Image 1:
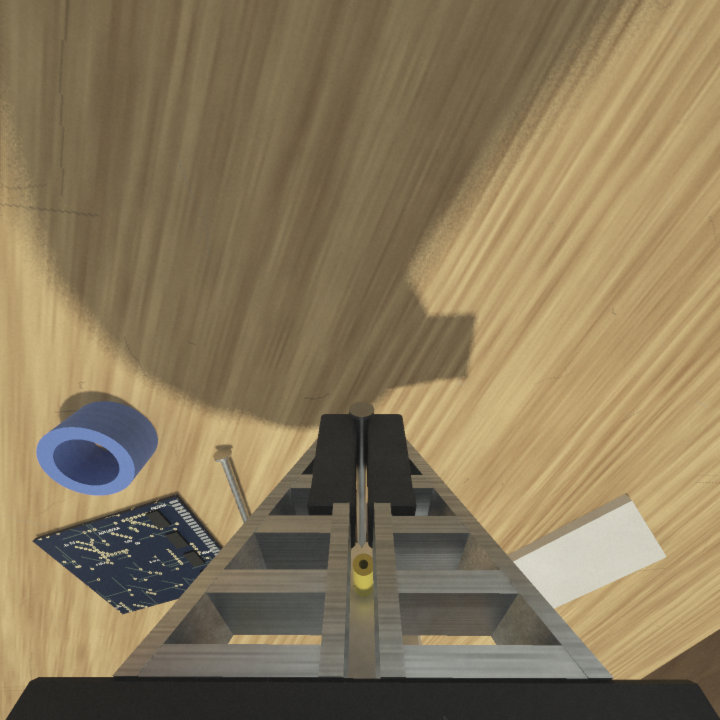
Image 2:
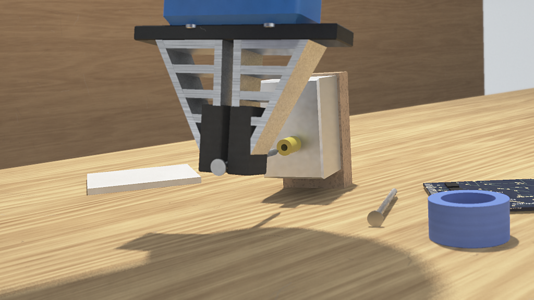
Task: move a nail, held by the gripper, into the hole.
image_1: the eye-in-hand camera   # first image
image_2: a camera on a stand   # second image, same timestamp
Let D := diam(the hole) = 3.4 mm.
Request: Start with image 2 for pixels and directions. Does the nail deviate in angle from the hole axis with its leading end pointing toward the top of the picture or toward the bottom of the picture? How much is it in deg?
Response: 2° down
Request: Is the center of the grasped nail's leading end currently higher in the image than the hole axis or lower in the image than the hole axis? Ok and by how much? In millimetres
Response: 0.4 mm lower
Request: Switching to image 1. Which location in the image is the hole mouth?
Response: [363, 564]
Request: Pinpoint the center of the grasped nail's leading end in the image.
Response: [361, 547]
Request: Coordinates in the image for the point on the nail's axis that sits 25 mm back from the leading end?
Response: [361, 498]
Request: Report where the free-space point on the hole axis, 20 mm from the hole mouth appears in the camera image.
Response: [363, 526]
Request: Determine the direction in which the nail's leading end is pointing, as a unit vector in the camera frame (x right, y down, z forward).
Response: [0.00, 0.89, 0.46]
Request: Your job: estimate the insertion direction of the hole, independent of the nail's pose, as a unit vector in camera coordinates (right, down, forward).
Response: [0.01, 0.91, 0.42]
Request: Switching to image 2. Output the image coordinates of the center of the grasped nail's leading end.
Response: [278, 150]
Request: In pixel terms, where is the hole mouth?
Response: [284, 147]
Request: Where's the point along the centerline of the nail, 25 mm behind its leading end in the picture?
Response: [255, 157]
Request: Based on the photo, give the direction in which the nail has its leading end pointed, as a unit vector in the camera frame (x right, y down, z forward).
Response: [0.41, -0.11, 0.91]
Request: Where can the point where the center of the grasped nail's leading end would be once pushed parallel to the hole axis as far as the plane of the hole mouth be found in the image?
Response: [285, 148]
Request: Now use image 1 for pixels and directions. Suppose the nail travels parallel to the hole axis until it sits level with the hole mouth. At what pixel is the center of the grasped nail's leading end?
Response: [362, 563]
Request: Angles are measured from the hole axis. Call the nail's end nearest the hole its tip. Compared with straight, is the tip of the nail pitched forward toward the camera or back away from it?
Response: The tip is pitched back away from the camera.
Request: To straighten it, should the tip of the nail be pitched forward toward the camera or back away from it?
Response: The tip should be pitched forward toward the camera.
